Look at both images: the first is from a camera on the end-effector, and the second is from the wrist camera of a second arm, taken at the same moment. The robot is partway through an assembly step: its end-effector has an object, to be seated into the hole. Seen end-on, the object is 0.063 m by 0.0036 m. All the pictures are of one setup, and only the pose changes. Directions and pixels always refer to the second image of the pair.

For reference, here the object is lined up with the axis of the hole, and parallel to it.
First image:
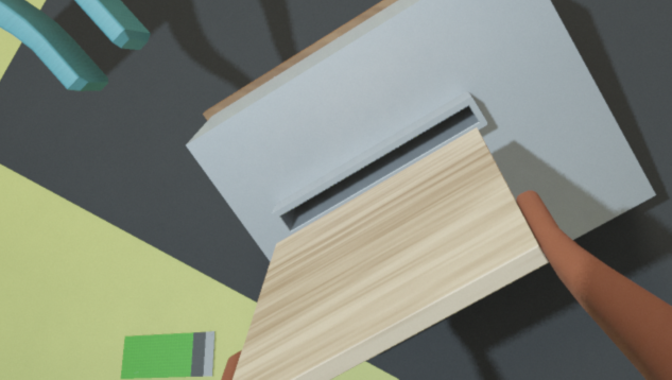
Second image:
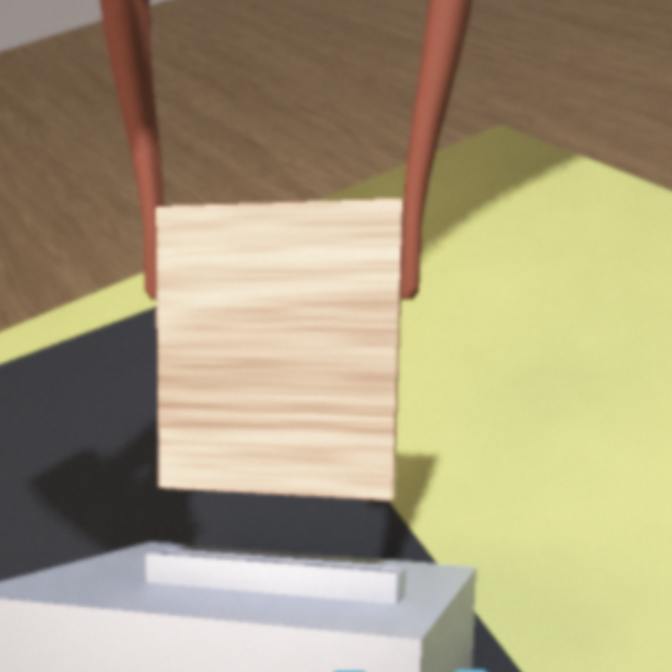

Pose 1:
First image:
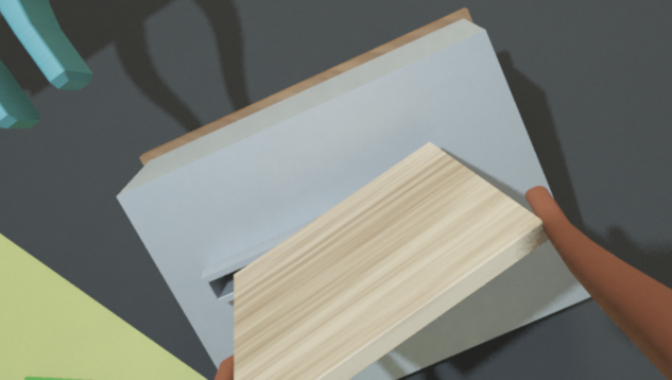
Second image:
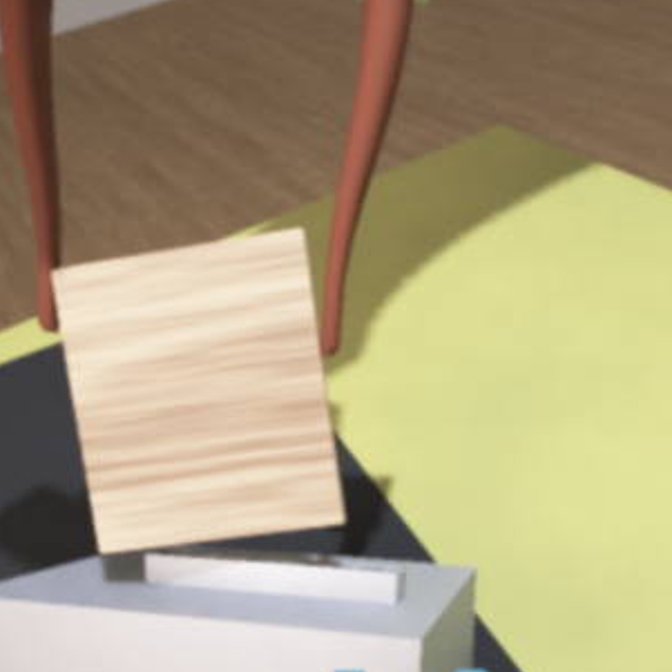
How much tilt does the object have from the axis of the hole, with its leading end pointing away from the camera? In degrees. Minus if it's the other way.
-4

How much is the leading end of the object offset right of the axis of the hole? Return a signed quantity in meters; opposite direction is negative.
-0.0130

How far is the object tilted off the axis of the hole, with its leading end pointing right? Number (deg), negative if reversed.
9
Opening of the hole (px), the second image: (273, 560)
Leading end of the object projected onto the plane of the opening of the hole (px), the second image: (221, 563)
